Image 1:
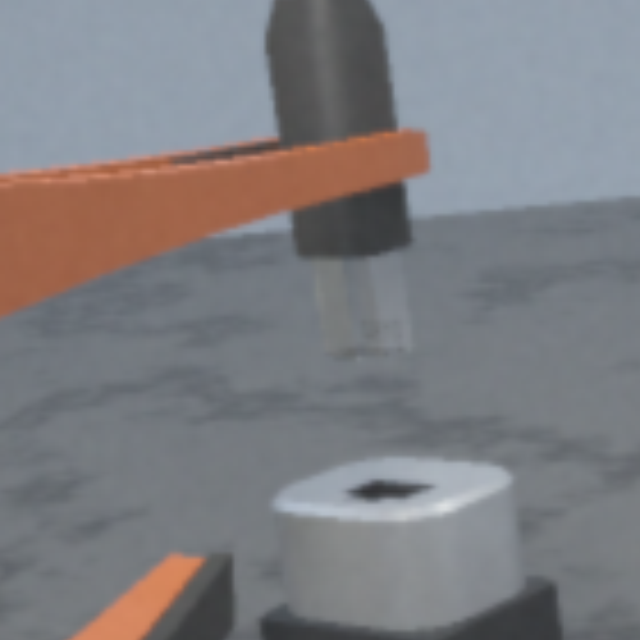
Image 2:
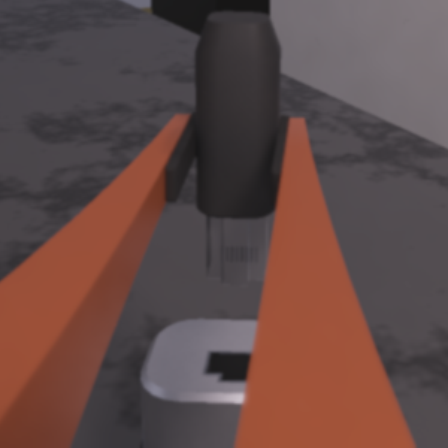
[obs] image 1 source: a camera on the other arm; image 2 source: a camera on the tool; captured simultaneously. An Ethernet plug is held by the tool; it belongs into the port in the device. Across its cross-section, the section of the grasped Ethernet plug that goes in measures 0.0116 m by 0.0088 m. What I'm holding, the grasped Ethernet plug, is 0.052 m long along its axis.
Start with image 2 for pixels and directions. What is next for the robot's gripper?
It's lined up and straight, so push it straight in.
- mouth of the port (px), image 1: [388, 489]
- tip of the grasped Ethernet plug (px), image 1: [369, 351]
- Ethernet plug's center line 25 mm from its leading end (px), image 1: [345, 182]
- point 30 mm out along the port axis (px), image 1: [361, 294]
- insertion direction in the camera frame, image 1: [0.09, 0.96, 0.27]
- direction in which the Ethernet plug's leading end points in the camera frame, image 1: [0.09, 0.96, 0.27]
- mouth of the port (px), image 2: [237, 363]
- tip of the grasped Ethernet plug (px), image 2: [237, 272]
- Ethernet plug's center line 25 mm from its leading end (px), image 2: [238, 156]
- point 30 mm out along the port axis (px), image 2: [238, 233]
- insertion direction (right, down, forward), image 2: [-0.04, 0.96, 0.29]
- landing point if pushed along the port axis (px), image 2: [237, 363]
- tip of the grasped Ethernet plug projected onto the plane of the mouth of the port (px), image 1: [388, 489]
